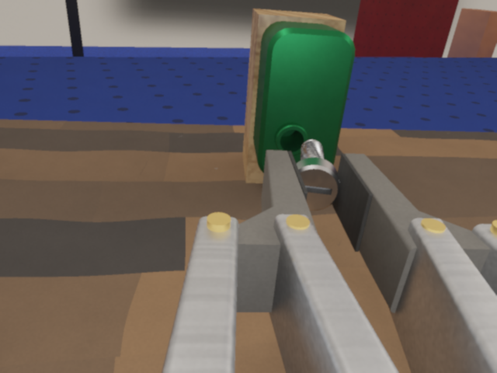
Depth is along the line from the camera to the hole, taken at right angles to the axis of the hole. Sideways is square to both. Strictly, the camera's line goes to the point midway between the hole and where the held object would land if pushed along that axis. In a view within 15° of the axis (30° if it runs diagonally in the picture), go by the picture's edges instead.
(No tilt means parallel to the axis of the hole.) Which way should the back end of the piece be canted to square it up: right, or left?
It should be canted right.
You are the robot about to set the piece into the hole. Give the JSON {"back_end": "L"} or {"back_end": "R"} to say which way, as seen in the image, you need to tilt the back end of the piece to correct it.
{"back_end": "R"}
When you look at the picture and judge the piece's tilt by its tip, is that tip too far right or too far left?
The tip is too far right.
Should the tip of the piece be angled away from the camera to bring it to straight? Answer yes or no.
no
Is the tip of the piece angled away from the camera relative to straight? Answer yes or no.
yes
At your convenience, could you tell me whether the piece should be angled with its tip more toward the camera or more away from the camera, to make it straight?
Toward
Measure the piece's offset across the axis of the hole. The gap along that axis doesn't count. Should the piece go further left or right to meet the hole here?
left
